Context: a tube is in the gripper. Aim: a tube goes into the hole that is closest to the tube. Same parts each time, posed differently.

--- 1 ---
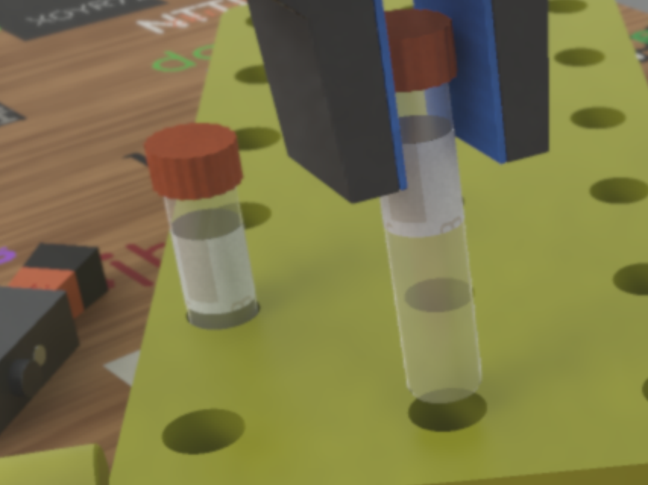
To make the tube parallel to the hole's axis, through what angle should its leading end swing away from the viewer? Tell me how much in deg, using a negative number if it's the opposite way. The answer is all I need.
3
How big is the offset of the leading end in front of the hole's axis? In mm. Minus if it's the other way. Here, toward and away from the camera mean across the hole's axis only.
0.0

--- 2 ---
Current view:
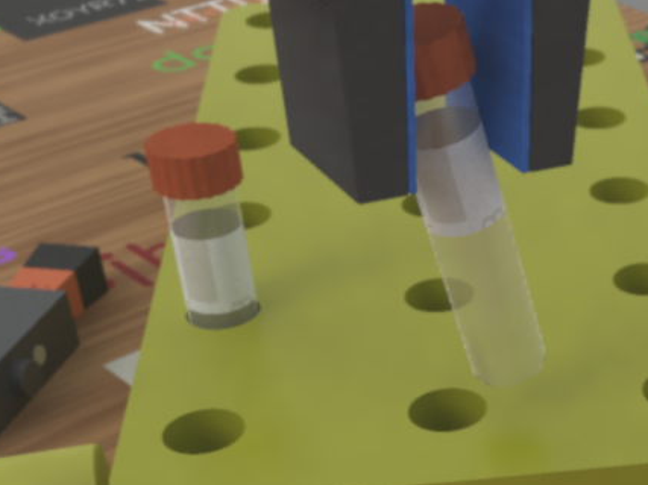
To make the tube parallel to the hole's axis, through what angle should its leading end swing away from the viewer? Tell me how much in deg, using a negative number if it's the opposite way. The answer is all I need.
-4

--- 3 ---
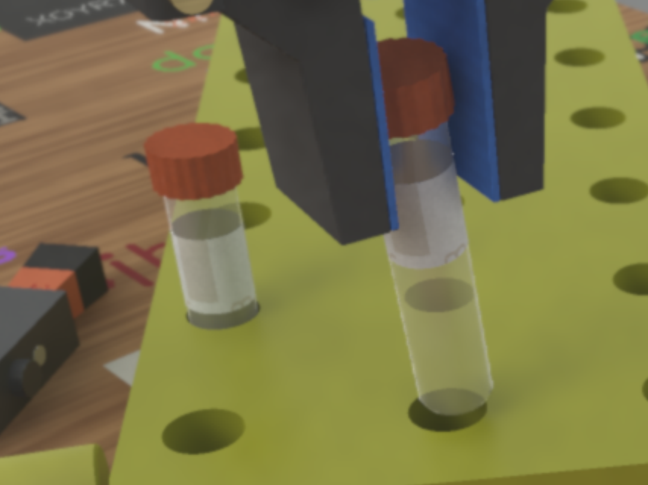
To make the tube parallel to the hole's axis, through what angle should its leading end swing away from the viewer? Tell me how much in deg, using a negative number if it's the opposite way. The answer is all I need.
-6
